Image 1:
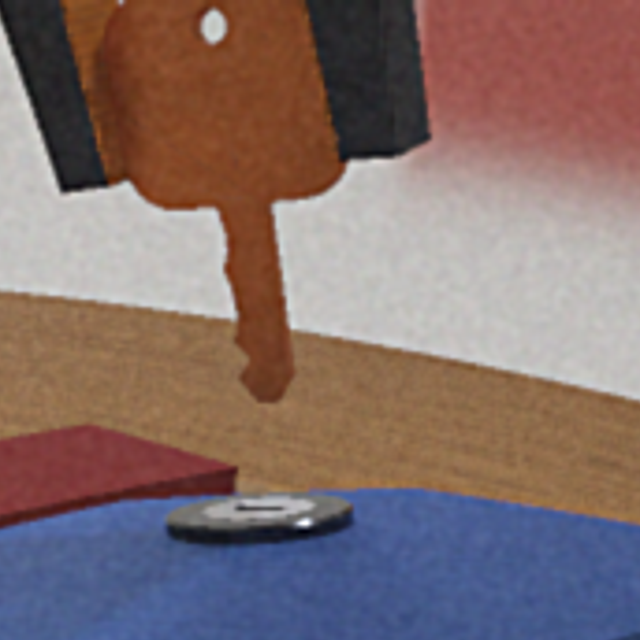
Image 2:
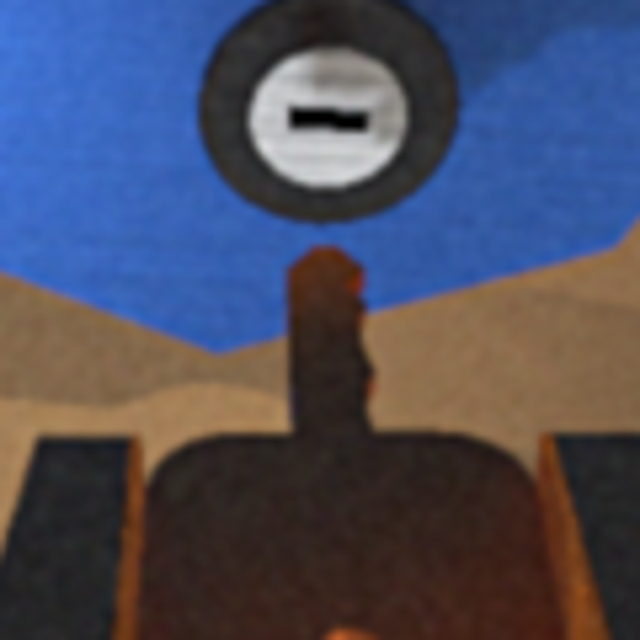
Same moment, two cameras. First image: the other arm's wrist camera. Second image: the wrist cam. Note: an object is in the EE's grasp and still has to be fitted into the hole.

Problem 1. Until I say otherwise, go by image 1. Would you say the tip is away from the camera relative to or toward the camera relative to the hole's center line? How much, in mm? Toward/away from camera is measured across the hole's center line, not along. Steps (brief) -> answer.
Image 1: tip at [269, 402], hole at [258, 508]
Image 2: tip at [324, 256], hole at [328, 119]
Let g be the gap along the axis, d the offset away from image 1's camera, and s the offset to the right in image 1
s ≈ 2.4 mm
In image 1 it looks 11.9 mm out along the axis: 0.98 g + 0.18 d = 11.9
In image 2 it looks 10.1 mm out along the axis: 0.53 g + 0.8 d + 0.29 s = 10.1
Solving: g = 11.4 mm, d = 4.2 mm
So: away, 4.2 mm
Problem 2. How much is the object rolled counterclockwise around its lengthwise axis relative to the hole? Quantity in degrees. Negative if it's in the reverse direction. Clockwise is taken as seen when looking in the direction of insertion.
4
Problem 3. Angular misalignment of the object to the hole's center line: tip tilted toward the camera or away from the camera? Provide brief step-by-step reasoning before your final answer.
If it were straight, the object would be seen about 83° from end-on
It's seen about 82° from end-on
Its tail end leans 83 - 82 = 1° toward the camera, so its tip points away from the camera
So: away
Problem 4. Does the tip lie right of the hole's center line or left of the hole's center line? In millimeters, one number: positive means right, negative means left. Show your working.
Tip at [269, 402], hole at [258, 508]
Gap along the axis ≈ 11.4 mm
Pushed straight in, it lands at [279, 500]
Its miss has a component of 21.5 px right
Scale that way ≈ 9.03 px/mm
Offset = 21.5 / 9.03 = 2.4 mm
So: 2.4
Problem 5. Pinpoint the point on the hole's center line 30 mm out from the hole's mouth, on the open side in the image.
[228, 240]
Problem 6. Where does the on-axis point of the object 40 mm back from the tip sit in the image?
[217, 49]
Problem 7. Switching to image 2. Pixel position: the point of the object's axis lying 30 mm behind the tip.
[341, 525]
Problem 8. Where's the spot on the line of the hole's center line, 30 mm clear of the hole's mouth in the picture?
[341, 365]
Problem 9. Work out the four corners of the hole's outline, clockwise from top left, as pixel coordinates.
[289, 104], [370, 109], [367, 133], [287, 129]
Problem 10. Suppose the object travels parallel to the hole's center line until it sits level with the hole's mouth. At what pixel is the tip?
[321, 171]
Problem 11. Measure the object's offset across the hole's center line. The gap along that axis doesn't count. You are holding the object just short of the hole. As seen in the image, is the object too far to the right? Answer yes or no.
No
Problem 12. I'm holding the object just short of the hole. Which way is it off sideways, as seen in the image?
Left.
